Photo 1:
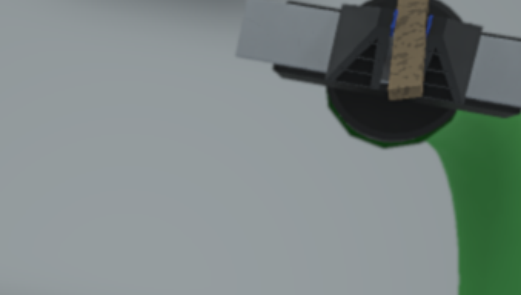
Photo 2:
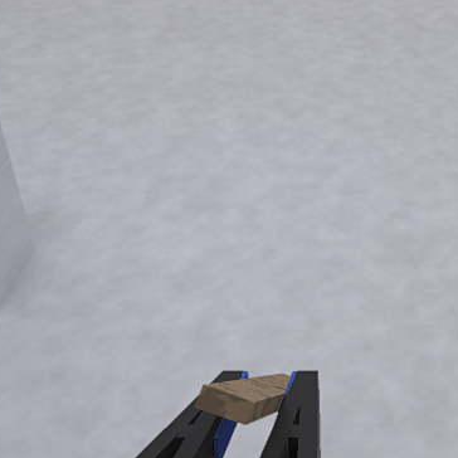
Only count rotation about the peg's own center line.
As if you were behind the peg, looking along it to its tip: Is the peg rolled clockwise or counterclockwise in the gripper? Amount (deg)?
clockwise, 18 deg
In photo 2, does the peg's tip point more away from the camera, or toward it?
away
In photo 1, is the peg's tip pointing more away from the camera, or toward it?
toward
